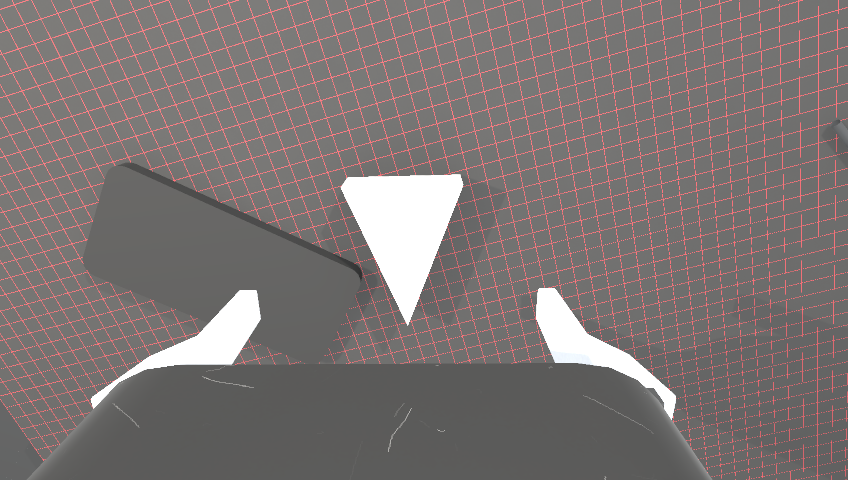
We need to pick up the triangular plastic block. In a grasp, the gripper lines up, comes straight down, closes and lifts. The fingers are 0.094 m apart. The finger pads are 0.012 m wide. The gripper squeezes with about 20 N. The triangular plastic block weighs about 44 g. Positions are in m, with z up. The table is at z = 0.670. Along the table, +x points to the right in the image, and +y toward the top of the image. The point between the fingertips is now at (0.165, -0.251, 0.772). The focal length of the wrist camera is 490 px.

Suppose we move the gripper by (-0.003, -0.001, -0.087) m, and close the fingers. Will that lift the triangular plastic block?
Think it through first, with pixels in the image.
Open fingertips: (307, 225) and (493, 224)
Their height above the table: 0.015 m
Way in: clear.
The fingers overlap it by 0.007 m from their tips.
Width at the pads: 0.045 m
Once gripped, the pads press on it about 20° from head-on.
Weight: about 44 g
Center of mass: (404, 228), 0.004 m horizontally from the middle of where it's gripped
The pads can hold that.
Answer: Yes

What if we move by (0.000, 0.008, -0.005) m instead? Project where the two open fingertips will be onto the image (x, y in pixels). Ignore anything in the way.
(260, 276) and (535, 275)

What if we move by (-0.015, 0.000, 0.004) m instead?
(209, 310) and (492, 308)

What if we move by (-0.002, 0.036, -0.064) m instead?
(290, 161) and (506, 159)

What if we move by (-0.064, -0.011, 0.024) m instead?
(27, 374) and (338, 373)

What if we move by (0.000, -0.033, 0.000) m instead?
(269, 387) and (529, 386)

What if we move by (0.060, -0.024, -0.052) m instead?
(433, 297) and (640, 296)

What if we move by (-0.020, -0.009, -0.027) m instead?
(233, 294) and (470, 292)
